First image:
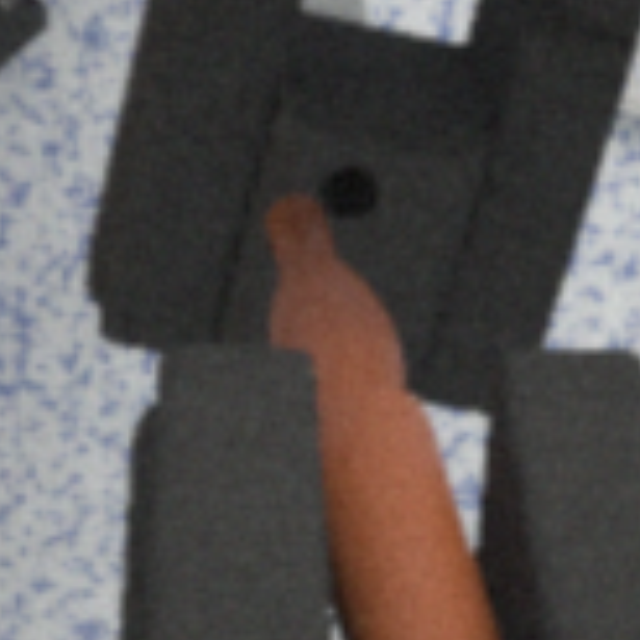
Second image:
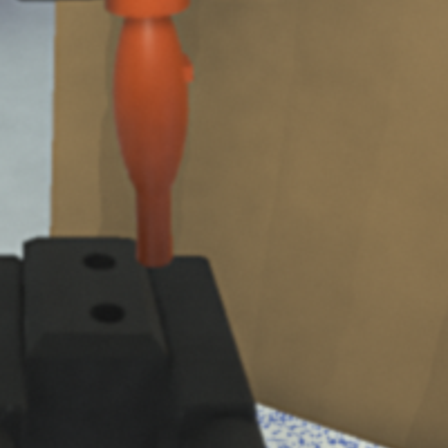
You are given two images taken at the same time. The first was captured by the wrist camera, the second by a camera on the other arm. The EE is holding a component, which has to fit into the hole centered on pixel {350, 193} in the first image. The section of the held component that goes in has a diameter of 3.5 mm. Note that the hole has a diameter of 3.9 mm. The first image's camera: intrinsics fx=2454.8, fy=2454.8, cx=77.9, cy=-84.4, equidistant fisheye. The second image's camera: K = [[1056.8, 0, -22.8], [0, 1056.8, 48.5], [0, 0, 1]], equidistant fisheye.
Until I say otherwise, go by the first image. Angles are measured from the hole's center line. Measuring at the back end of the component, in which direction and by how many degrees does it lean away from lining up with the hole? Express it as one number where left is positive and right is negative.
-6°
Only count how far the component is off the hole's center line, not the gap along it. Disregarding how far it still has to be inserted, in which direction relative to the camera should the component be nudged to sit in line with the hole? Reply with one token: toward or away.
away
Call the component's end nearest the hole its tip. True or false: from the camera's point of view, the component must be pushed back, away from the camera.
True
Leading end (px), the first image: x=295, y=219
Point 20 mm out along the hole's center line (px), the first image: x=366, y=348
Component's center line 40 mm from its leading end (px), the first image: x=405, y=594
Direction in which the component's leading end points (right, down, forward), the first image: [-0.06, -0.35, 0.94]
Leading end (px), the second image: x=154, y=258
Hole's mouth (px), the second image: x=107, y=313
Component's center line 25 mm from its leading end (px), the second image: x=147, y=20
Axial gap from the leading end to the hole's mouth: 7.1 mm
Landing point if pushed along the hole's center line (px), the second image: x=148, y=317
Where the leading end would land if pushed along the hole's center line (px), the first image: x=292, y=168
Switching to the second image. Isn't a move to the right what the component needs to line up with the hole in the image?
No
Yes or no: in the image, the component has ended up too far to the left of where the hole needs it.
No
